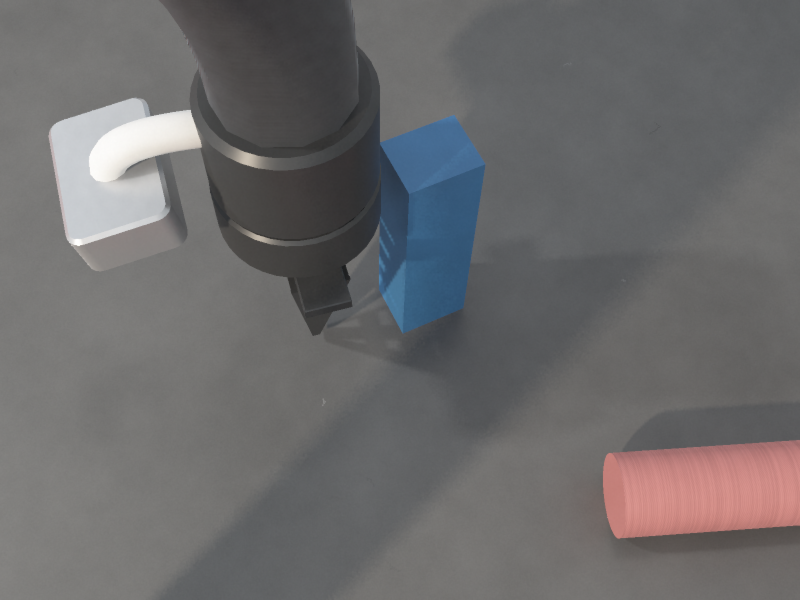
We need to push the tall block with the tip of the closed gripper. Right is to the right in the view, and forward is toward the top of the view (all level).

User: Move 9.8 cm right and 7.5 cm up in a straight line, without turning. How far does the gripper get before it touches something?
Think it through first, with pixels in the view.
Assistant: Path of the gripper's tip: (314, 327) to (518, 254)
Height above the table: 0.7 cm to 8.2 cm
After 1.0 cm, the body of the gripper hits the tall block at (392, 164).
Answer: About 1.0 cm
